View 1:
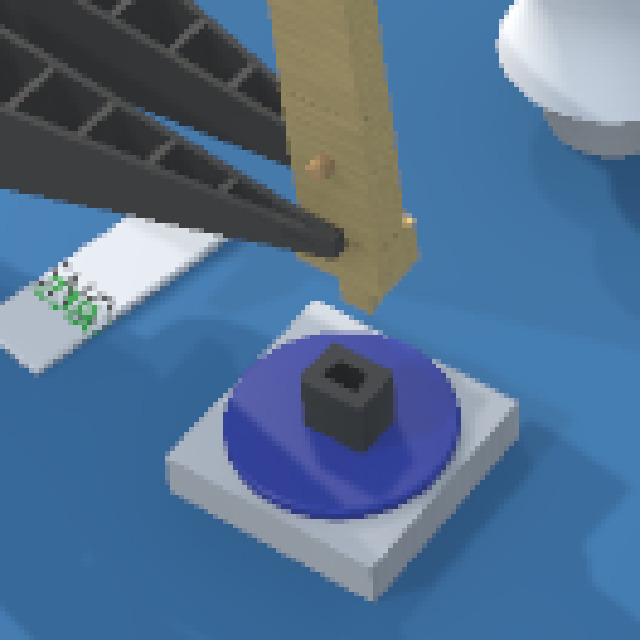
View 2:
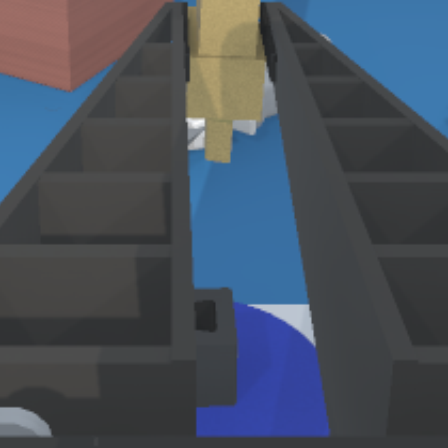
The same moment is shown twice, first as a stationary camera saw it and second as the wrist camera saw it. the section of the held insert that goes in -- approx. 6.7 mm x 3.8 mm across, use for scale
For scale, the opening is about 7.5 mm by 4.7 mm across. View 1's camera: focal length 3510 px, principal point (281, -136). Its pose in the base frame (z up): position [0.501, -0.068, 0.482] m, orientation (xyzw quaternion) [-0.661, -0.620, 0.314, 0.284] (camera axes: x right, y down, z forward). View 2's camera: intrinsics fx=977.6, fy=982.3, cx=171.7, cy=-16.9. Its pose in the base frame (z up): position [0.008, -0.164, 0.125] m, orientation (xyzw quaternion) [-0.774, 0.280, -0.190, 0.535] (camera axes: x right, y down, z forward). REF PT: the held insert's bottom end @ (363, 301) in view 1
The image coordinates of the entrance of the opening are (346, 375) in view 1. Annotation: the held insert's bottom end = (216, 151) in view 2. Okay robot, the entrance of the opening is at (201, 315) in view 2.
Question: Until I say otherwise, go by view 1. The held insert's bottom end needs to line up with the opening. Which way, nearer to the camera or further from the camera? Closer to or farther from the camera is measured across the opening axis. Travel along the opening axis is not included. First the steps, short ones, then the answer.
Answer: View 1: tip at (363, 301), opening at (346, 375)
View 2: tip at (216, 151), opening at (201, 315)
Let g be the gap along the axis, d the offset away from view 1's camera, and s the offset to the right in view 1
s ≈ 3.8 mm
In view 1 it looks 12.0 mm out along the axis: 0.67 g + 0.75 d = 12.0
In view 2 it looks 23.9 mm out along the axis: 0.77 g - 0.42 d + 0.48 s = 23.9
Solving: g = 25.1 mm, d = -6.5 mm
So: Further
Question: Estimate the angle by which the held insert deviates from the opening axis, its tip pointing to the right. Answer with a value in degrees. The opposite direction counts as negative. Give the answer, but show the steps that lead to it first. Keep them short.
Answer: Tip at (363, 301)
50 mm back along its center line: (334, 90)
If it were straight, that would be at (348, 85)
The difference has a component of 14.6 px to the left
At about 6.3 px/mm, that's 14.6 / 6.3 = 2.3 mm
Its upper end leans asin(2.3 / 50) = 3° that way, so its tip points to the right
So: 3
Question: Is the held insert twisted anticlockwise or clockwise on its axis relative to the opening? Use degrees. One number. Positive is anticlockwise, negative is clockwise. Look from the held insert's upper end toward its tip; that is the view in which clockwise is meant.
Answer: -1
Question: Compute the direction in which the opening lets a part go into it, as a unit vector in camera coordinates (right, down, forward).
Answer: [0.06, 0.76, 0.64]
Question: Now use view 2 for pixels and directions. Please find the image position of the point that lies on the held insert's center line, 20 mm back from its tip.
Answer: (224, 33)
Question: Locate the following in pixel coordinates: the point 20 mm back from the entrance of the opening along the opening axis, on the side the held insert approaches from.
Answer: (202, 206)
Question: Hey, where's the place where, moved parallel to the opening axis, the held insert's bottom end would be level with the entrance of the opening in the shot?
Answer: (215, 286)
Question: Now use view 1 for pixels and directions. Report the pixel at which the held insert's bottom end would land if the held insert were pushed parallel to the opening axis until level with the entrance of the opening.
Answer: (370, 401)
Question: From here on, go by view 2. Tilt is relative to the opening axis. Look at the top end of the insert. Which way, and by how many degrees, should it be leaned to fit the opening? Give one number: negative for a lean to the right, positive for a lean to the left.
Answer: +2°
